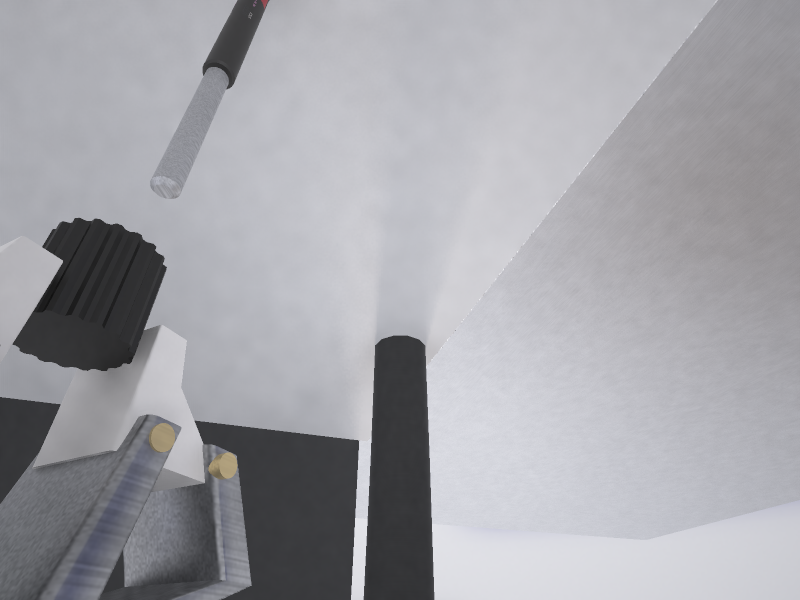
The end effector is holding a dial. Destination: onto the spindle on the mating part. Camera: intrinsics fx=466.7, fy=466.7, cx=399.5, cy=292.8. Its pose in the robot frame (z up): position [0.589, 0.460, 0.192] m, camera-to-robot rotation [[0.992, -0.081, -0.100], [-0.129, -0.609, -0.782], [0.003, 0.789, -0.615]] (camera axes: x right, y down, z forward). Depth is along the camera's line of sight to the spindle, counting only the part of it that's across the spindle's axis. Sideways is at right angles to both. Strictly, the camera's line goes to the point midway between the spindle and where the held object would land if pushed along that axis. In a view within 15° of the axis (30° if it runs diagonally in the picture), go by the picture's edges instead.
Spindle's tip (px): [163, 191]
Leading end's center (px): [110, 255]
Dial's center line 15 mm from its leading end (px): [78, 322]
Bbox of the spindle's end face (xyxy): [154, 184, 173, 198]
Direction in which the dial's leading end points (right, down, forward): [-0.01, -0.80, 0.60]
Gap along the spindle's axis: 18.0 mm
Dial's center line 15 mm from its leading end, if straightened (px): [77, 321]
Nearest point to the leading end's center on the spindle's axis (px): [134, 254]
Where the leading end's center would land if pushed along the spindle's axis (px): [143, 192]
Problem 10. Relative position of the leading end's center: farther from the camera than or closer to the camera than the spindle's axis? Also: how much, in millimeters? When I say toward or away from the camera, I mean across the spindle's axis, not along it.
Farther, 2.9 mm
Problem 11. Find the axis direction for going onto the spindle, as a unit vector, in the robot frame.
[0.00, 0.00, -1.00]
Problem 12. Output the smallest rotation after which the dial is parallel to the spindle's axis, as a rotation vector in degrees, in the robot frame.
[-1, 0, 0]
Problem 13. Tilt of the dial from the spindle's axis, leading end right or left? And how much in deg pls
Left, 1.1°
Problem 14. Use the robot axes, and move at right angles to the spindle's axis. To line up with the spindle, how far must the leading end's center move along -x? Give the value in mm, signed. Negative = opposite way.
-4.4
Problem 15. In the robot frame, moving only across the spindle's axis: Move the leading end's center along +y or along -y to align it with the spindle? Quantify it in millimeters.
-y, 0.4 mm
